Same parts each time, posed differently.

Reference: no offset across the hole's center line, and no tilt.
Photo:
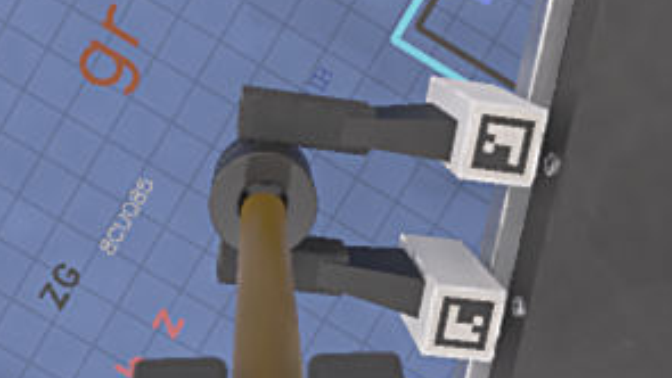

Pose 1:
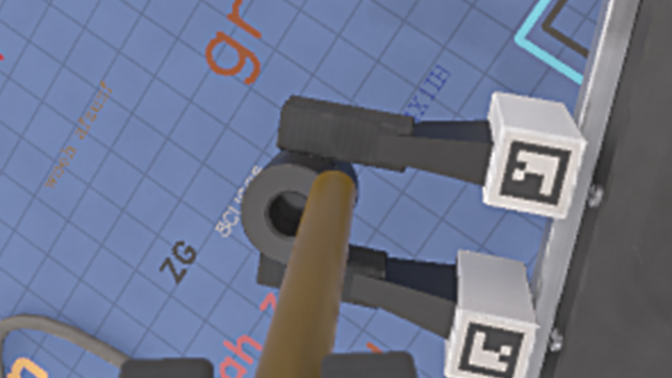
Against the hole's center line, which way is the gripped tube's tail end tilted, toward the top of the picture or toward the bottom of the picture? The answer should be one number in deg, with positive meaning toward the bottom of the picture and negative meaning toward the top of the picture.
1
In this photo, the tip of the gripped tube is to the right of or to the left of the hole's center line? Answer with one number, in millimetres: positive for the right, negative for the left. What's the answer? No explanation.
11.0
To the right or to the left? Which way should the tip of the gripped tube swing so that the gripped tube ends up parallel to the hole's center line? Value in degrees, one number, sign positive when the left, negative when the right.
-6
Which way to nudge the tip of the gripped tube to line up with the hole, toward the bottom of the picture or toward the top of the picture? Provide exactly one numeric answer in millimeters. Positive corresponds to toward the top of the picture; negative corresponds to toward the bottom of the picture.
-8.9

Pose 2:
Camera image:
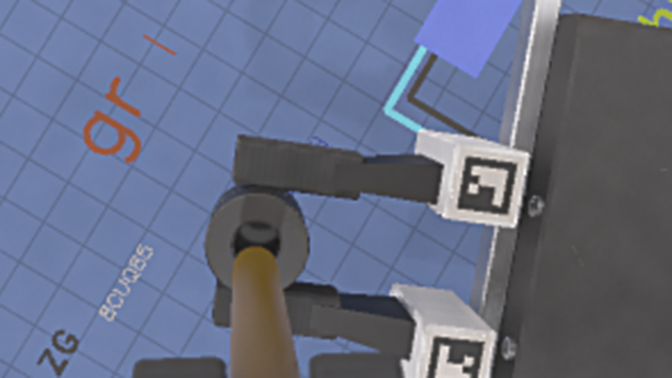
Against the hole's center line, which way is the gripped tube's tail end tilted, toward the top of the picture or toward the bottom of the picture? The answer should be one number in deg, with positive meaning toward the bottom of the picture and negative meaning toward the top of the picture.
-2
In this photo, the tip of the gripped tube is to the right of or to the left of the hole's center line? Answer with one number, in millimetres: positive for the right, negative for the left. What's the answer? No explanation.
-0.4
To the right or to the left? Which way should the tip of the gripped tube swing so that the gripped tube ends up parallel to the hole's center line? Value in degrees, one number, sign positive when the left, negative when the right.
-1
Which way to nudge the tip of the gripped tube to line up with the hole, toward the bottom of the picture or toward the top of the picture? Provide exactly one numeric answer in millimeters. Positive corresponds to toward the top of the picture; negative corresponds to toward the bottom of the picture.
2.6

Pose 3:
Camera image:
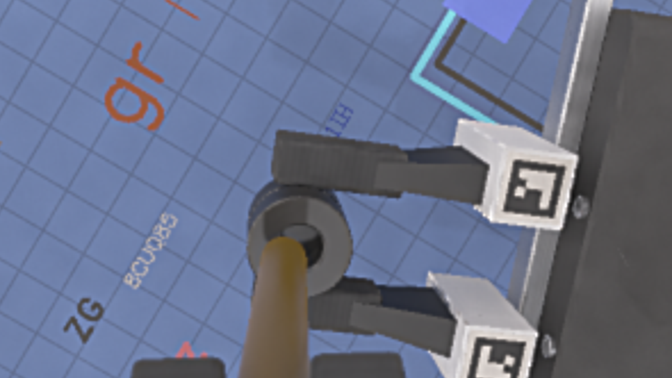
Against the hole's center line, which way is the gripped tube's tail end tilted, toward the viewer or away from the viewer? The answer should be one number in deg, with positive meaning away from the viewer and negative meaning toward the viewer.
-6
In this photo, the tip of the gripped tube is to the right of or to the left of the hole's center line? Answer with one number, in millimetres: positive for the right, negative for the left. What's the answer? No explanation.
-3.8
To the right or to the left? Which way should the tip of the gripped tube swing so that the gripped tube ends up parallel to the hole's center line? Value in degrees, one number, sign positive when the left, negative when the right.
2
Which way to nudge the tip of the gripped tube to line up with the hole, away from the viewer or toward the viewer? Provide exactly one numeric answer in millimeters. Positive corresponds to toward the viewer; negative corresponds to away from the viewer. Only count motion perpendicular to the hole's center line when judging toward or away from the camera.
-1.0

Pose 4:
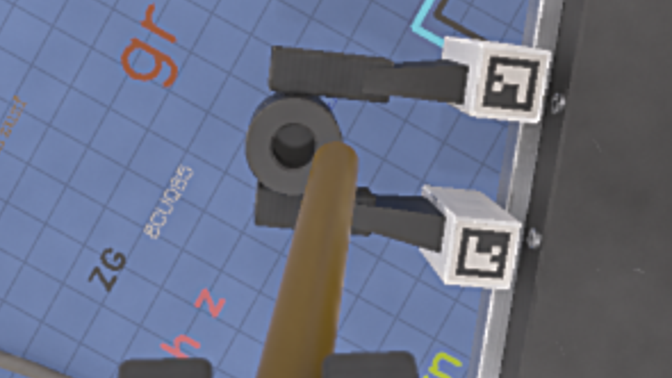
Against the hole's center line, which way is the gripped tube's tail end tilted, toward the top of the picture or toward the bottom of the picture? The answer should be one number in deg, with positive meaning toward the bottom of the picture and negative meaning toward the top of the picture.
11
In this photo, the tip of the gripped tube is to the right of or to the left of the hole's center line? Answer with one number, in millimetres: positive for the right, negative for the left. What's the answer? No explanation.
8.3
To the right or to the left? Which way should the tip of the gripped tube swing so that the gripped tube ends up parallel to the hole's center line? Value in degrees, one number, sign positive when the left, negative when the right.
7
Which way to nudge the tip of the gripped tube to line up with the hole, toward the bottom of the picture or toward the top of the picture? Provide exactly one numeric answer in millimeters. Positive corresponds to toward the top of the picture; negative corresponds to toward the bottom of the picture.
-1.6

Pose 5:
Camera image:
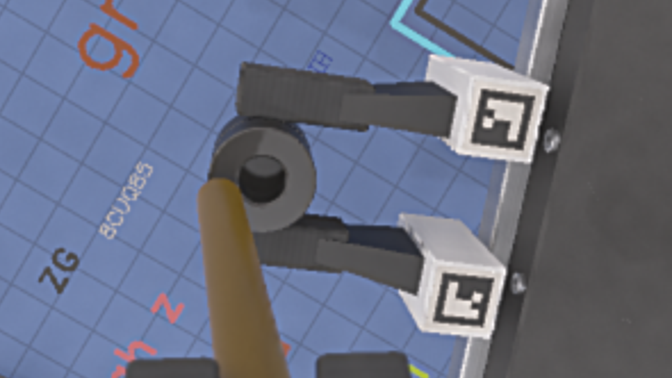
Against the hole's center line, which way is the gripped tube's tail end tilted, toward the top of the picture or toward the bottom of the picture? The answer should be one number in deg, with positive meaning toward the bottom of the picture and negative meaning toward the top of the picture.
2
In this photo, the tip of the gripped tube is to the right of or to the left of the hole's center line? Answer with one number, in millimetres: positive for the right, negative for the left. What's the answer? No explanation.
-9.0
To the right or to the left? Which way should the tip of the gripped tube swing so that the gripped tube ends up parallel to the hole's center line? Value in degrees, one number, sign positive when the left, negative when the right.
-6
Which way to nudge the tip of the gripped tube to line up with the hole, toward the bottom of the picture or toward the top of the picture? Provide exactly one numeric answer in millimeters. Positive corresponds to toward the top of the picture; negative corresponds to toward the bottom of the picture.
2.0

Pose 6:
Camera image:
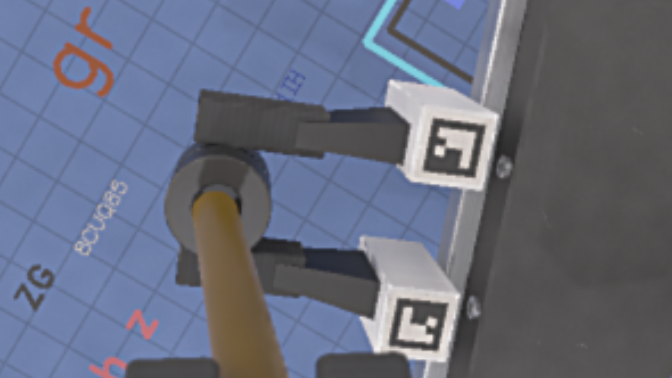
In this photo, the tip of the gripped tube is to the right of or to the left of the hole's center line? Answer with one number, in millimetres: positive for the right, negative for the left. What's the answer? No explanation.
-0.5
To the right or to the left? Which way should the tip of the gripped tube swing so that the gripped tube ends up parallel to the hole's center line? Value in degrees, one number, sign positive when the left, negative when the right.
-6
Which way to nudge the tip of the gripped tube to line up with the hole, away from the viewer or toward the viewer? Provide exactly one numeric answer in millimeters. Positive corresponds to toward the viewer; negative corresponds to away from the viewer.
-1.7

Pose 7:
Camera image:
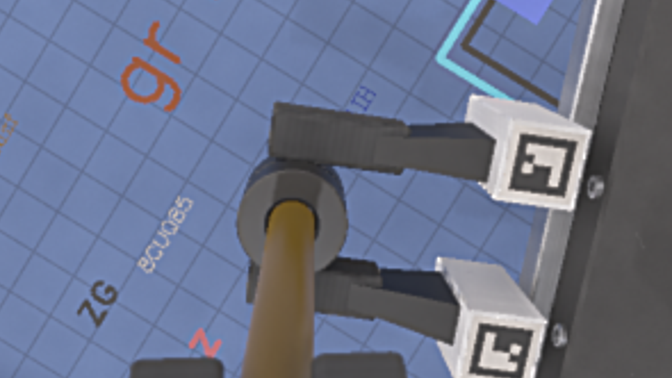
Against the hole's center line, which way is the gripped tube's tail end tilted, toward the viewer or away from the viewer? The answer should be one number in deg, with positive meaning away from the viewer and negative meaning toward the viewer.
0
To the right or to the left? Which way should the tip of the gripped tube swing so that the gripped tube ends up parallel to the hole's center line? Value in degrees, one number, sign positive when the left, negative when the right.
0
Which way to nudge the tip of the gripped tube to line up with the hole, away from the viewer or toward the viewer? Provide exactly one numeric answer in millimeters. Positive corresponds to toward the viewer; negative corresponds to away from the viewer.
-0.5
